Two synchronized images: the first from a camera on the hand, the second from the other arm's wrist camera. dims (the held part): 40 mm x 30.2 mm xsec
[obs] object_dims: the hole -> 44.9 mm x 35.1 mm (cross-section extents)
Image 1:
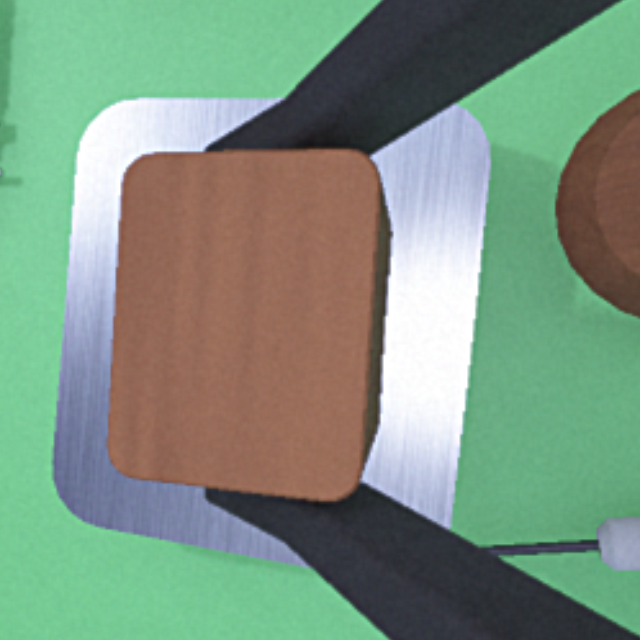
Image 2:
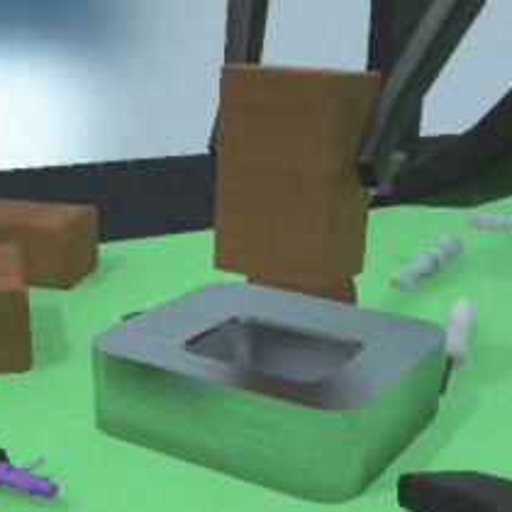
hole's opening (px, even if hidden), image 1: (207, 348)
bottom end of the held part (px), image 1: (295, 324)
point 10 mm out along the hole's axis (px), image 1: (194, 349)
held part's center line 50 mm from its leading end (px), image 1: (248, 322)
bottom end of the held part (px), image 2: (288, 269)
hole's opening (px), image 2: (273, 345)
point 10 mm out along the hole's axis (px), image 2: (275, 314)
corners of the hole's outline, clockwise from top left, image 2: (178, 347), (240, 314), (367, 343), (313, 383)
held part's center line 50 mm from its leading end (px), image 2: (299, 102)
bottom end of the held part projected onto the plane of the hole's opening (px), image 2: (286, 322)
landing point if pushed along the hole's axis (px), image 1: (310, 324)
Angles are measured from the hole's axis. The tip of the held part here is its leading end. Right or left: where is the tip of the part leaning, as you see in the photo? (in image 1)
left
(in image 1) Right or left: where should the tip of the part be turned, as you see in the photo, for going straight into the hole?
right
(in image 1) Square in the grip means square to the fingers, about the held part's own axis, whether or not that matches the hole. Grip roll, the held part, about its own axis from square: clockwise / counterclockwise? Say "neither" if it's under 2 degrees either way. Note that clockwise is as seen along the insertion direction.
clockwise
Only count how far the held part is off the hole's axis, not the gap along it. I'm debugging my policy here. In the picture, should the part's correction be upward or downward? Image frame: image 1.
Downward
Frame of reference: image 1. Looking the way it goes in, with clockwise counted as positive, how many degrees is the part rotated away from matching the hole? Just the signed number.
-2
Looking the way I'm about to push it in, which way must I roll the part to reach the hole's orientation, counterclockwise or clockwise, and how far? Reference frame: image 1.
Clockwise, 2°.
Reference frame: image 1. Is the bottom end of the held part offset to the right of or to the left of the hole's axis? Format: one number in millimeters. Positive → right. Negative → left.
20
